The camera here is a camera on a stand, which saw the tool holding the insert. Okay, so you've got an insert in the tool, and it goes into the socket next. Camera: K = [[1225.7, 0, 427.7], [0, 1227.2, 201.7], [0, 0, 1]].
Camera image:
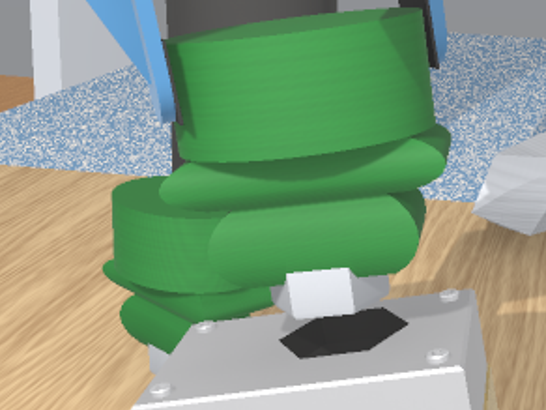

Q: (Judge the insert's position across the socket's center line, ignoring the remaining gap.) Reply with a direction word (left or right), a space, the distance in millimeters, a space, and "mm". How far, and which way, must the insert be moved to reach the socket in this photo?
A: right 1.2 mm
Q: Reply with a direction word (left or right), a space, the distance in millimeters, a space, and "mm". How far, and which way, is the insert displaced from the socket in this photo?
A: left 1.2 mm
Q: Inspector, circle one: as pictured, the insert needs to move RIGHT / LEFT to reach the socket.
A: Right
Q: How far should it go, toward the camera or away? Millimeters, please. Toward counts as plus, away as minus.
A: -5.8 mm
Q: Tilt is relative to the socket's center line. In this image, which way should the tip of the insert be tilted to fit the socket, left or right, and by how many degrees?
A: Right, 2.7 degrees
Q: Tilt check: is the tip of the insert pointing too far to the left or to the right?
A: left
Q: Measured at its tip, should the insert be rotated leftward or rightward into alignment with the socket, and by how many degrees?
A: Rightward, 2.7°
